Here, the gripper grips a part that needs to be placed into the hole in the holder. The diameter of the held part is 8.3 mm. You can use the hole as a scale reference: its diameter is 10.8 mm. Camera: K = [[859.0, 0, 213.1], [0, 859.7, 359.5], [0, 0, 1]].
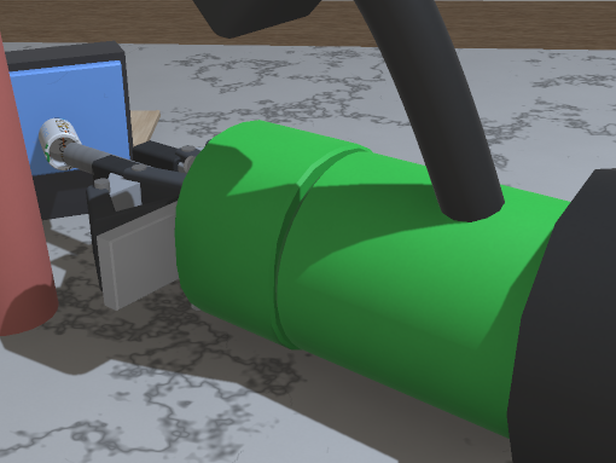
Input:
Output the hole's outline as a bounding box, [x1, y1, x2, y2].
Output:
[48, 137, 79, 167]

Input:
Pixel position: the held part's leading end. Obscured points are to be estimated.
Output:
(72, 154)

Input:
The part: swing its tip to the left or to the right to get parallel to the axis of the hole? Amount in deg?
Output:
right, 29°

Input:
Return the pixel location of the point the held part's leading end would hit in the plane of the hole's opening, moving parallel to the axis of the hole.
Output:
(71, 151)

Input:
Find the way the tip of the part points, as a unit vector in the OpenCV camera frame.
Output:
[-0.73, -0.35, 0.58]

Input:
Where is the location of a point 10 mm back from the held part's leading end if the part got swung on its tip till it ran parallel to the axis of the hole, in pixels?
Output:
(76, 163)

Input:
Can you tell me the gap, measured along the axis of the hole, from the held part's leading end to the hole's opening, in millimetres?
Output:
3.5 mm

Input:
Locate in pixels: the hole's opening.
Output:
(64, 152)

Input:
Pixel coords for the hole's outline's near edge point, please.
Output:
(57, 138)

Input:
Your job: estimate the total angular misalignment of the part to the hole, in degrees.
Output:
31°
